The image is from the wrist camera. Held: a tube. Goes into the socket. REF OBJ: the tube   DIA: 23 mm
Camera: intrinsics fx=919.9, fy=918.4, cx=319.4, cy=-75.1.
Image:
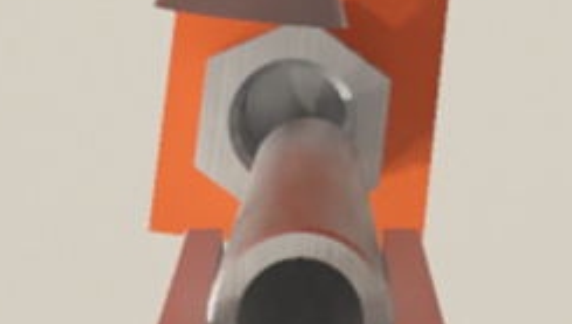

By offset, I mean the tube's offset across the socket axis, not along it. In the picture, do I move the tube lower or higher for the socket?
Move it higher in the picture.
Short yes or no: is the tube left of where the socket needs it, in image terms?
No
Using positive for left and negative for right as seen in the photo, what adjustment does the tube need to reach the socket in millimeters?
+3.4 mm
